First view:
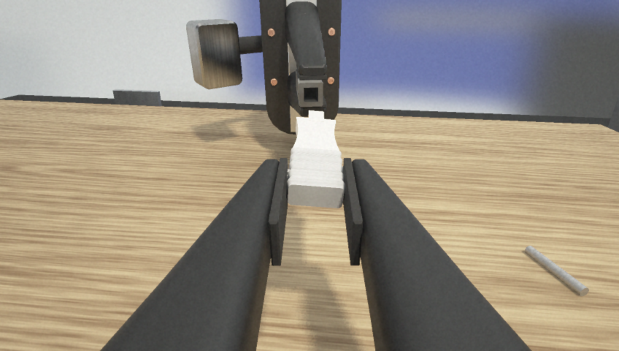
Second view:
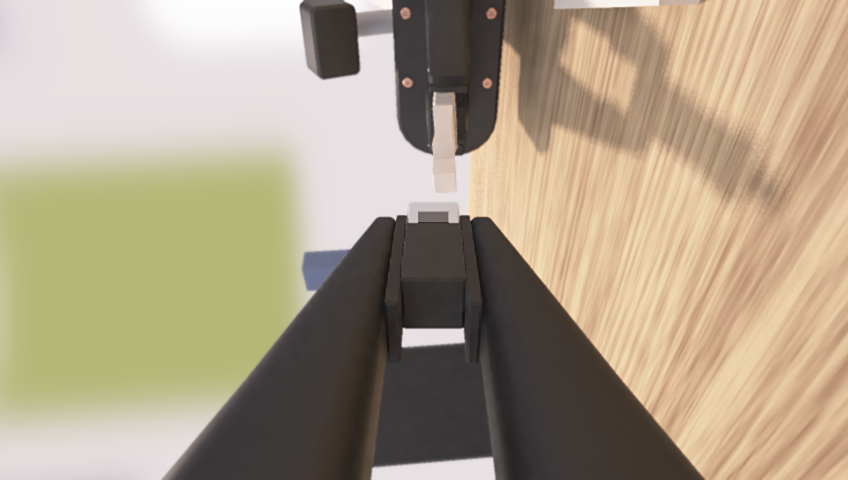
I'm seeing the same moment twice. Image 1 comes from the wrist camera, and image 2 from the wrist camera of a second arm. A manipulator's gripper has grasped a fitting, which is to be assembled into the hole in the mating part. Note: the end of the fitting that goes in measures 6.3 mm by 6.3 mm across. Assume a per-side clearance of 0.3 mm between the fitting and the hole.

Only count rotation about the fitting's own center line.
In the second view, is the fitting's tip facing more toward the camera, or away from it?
toward
